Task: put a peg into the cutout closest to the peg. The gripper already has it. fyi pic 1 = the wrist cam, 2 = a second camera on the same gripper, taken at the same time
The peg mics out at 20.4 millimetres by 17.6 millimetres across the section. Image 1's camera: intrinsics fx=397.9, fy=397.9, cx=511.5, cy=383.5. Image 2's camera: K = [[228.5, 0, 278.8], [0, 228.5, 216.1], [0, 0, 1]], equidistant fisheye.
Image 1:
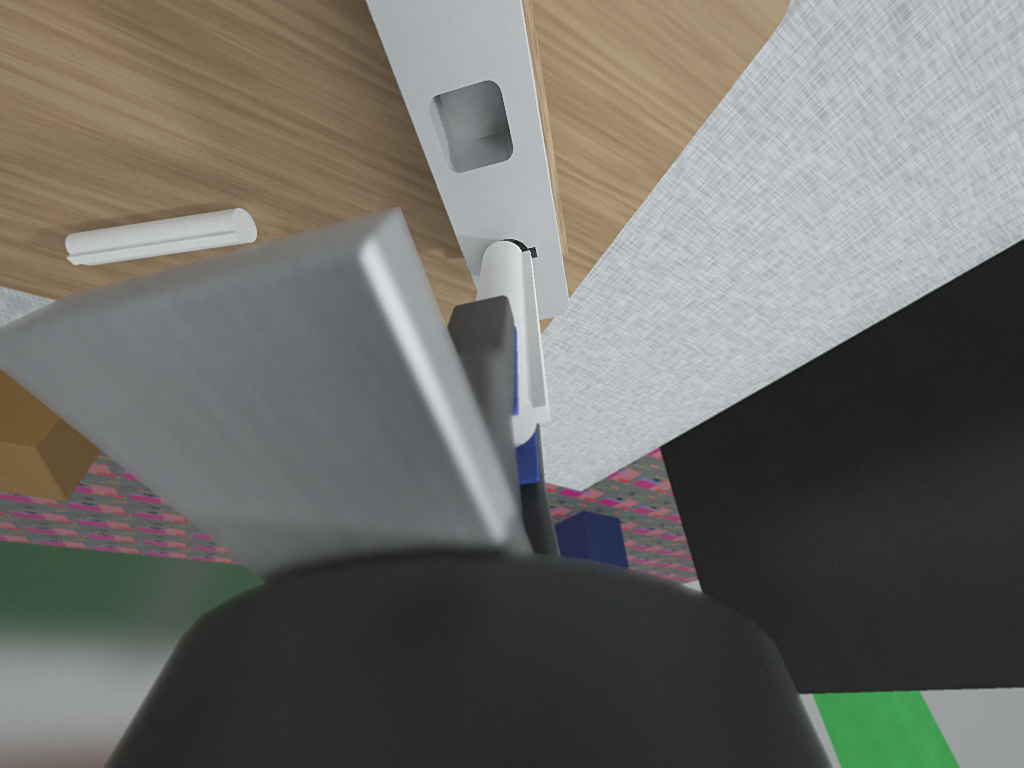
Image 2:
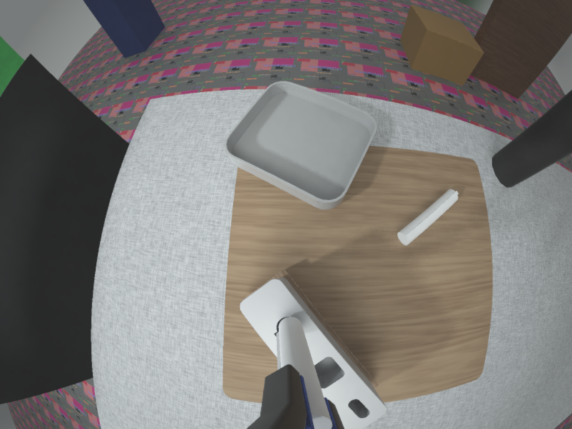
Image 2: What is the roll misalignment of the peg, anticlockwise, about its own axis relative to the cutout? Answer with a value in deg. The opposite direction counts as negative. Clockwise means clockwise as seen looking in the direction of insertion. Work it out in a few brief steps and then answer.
Across its tip, its midline runs from (279, 334) to (301, 319)
Matched to the cutout, that would run from (279, 334) to (301, 319)
So it's rolled about 0°
Final answer: 0
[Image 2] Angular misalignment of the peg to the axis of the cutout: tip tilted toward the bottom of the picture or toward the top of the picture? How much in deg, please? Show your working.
Tip at (290, 327)
50 mm back along its center line: (297, 364)
If it were straight, that would be at (285, 347)
The difference has a component of 17.6 px toward the bottom of the picture
At about 1.62 px/mm, that's 17.6 / 1.62 = 10.9 mm
Its tail end leans asin(10.9 / 50) = 13° that way, so its tip points toward the top of the picture
Final answer: Up, 13°
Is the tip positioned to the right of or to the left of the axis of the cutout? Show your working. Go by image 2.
Tip at (290, 327), cutout at (288, 327)
Gap along the axis ≈ 2.4 mm
Pushed straight in, it lands at (290, 326)
Its miss has a component of 2.5 px to the right
Scale that way ≈ 1.32 px/mm
Offset = 2.5 / 1.32 = 1.9 mm
Final answer: Right
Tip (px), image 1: (503, 262)
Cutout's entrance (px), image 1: (508, 258)
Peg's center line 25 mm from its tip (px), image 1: (502, 286)
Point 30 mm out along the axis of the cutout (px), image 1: (510, 305)
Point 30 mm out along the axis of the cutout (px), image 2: (285, 338)
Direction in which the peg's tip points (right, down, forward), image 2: [-0.03, 0.04, 1.00]
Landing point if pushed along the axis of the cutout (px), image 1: (503, 258)
